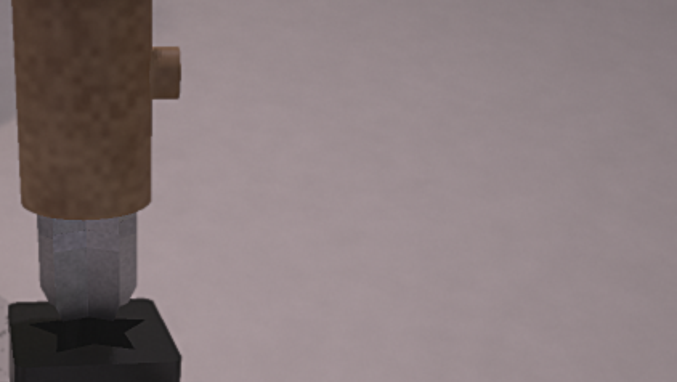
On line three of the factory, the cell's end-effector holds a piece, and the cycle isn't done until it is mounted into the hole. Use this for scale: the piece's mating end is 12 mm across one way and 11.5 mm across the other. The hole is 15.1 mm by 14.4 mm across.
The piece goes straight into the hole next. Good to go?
No. Roll the piece 7.8 degrees anticlockwise, as seen from its rear end. Then guide it straight in.
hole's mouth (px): (89, 329)
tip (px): (88, 308)
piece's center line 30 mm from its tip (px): (83, 57)
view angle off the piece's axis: 68.0 degrees
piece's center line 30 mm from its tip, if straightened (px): (92, 57)
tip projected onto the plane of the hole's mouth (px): (88, 330)
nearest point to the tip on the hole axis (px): (89, 307)
